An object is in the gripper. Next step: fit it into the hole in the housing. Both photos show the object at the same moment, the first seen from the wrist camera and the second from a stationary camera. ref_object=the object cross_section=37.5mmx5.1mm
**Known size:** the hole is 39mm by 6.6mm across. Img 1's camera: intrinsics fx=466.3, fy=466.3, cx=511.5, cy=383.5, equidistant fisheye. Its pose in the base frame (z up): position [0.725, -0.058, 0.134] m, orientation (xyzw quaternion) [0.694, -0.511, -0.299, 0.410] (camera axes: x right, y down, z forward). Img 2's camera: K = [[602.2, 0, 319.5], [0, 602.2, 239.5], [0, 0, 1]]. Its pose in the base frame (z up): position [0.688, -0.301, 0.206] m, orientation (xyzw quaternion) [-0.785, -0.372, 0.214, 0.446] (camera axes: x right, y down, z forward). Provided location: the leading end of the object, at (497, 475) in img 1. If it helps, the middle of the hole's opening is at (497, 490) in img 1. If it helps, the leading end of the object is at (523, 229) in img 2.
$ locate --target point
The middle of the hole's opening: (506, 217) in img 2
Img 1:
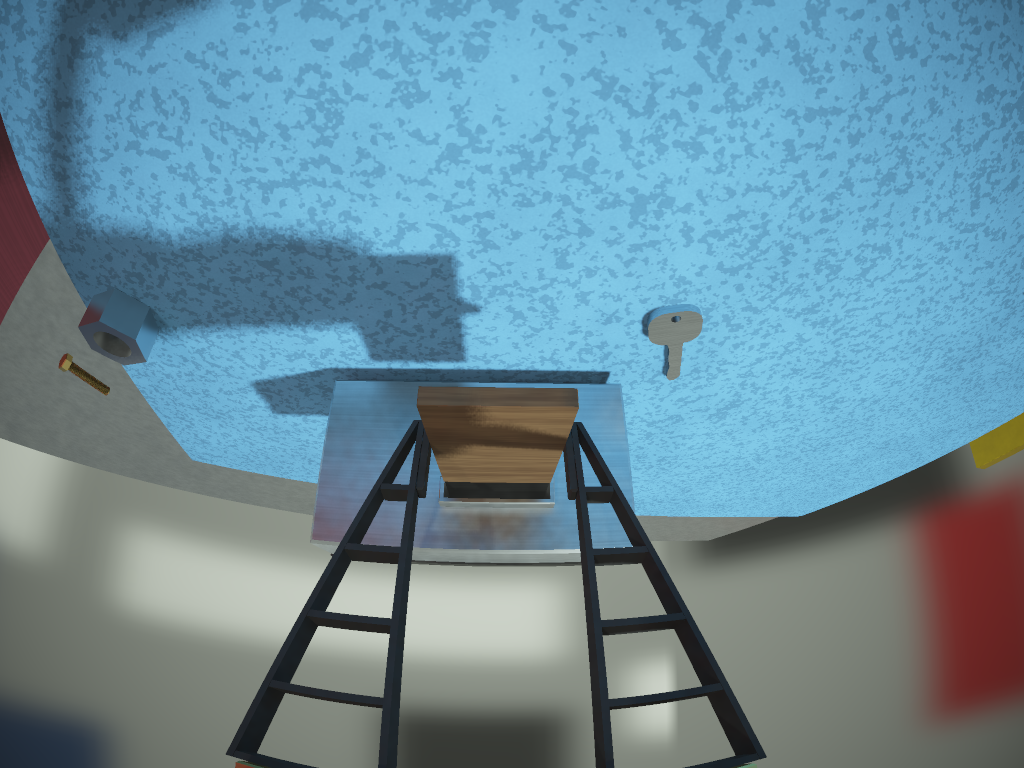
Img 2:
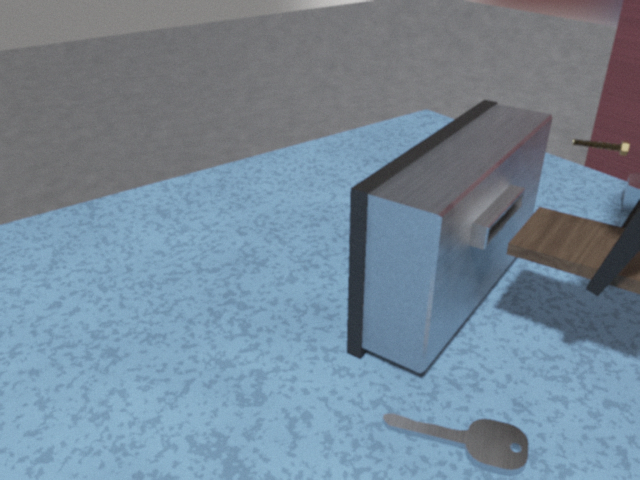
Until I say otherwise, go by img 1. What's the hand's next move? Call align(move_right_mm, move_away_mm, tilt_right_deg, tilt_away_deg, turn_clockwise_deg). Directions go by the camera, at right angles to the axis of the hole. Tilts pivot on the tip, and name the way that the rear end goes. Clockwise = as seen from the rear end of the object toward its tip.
align(0.0, -3.0, 0, 1, 0)

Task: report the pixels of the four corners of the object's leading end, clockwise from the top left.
(444, 468), (549, 469), (550, 482), (443, 481)

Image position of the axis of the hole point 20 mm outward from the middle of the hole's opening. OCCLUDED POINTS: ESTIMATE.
(497, 473)

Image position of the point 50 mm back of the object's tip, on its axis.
(497, 418)

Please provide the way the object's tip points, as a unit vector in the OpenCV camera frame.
[-0.03, 0.47, 0.88]

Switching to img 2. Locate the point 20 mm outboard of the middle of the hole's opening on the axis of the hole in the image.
(554, 231)

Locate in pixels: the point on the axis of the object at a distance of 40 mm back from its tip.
(627, 257)

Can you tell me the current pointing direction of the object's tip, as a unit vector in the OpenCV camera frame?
[-0.82, -0.28, 0.50]

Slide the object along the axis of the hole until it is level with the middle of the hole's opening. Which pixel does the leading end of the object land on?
(504, 223)

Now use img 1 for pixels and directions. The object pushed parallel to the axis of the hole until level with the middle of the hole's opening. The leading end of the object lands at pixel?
(497, 482)

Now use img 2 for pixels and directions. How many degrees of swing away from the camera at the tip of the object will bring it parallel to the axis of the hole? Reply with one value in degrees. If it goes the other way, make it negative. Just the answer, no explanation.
0

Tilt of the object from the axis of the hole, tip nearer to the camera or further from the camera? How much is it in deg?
0 degrees
